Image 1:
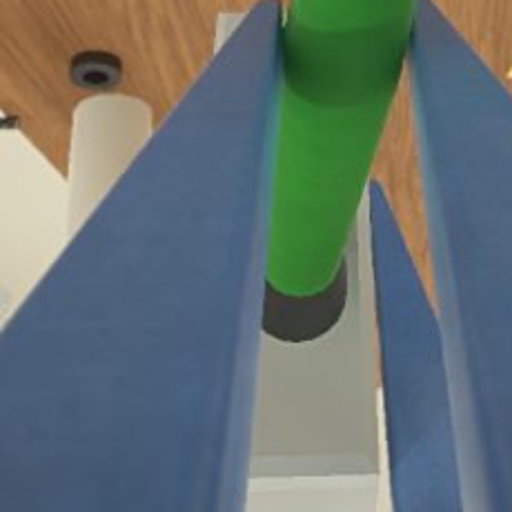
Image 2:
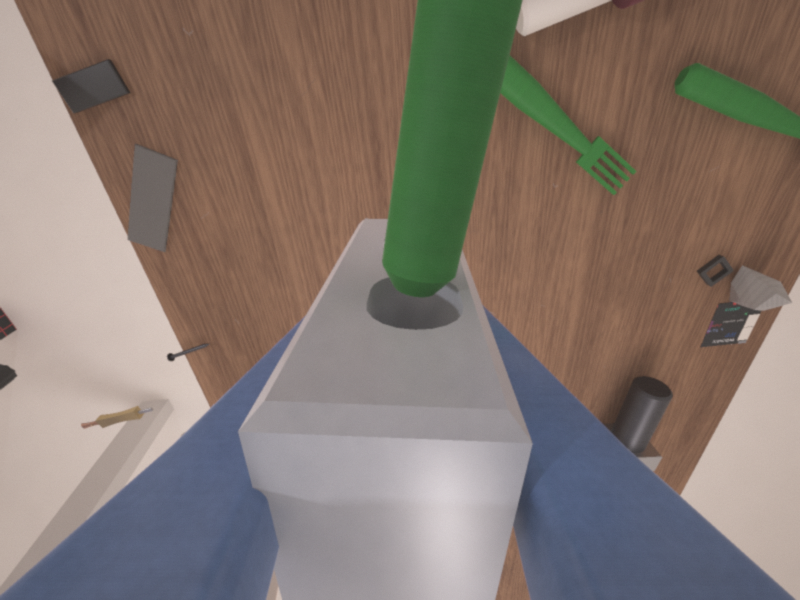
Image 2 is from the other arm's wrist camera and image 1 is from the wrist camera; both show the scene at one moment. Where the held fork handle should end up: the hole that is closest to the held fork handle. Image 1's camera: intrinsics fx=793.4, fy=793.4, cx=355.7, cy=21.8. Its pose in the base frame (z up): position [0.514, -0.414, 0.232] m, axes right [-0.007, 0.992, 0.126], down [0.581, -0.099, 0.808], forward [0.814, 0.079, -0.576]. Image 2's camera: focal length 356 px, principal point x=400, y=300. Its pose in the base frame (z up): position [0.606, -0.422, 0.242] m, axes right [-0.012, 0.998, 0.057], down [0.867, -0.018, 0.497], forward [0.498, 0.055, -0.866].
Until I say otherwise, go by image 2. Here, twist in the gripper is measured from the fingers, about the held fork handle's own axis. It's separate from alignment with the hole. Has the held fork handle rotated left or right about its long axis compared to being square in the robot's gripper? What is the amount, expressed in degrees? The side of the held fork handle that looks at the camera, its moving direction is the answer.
0.3° left
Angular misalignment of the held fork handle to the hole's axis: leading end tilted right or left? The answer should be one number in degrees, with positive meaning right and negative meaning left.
-8.2
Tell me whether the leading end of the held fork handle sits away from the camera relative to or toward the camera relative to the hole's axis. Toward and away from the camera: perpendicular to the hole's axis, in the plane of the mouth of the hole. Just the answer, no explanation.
Away
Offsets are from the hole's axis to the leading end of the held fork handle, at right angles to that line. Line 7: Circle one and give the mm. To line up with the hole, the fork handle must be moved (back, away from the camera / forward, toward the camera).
Forward, toward the camera, 3.3 mm
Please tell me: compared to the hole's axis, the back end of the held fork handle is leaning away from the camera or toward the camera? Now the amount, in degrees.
0.7° toward
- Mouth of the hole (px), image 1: x=298, y=275
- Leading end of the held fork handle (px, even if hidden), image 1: x=298, y=251
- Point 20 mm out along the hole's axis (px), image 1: x=289, y=216
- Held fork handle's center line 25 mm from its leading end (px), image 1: x=314, y=174
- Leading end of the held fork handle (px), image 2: x=415, y=283
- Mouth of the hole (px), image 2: x=414, y=297
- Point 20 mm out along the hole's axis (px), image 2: x=418, y=162
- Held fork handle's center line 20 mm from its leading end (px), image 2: x=439, y=154
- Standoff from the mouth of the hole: 1.0 mm
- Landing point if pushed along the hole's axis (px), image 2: x=414, y=289
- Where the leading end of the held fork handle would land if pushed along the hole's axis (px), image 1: x=298, y=254
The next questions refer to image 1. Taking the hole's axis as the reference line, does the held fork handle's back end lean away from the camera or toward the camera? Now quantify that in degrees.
2.0° toward
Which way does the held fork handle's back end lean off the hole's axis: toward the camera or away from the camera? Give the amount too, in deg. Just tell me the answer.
2.0° toward
